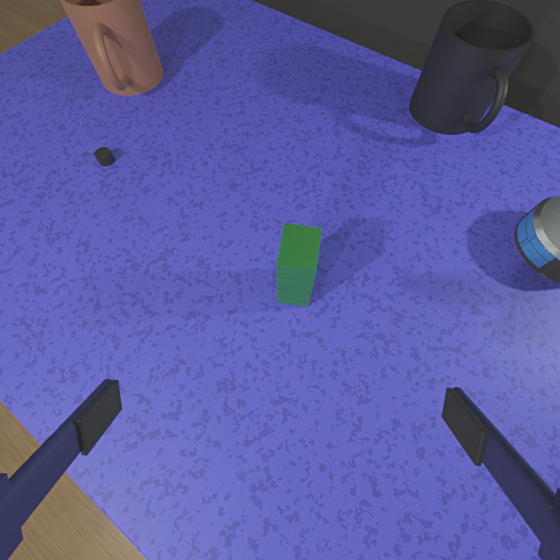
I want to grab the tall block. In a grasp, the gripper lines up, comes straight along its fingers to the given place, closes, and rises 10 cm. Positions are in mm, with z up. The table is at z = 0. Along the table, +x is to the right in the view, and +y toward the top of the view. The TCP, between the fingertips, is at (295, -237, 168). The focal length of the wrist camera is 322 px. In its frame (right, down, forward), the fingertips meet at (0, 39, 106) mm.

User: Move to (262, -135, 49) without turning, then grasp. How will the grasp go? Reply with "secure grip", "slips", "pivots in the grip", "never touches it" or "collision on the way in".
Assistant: collision on the way in

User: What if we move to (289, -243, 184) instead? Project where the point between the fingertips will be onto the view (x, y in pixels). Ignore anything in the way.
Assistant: (262, 416)

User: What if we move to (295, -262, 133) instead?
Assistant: (281, 473)

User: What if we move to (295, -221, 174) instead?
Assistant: (281, 347)

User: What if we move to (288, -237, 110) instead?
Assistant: (267, 408)

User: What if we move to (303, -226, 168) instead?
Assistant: (306, 363)

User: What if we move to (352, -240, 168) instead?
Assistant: (459, 410)

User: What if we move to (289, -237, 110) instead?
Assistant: (269, 408)

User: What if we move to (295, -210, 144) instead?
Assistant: (281, 336)
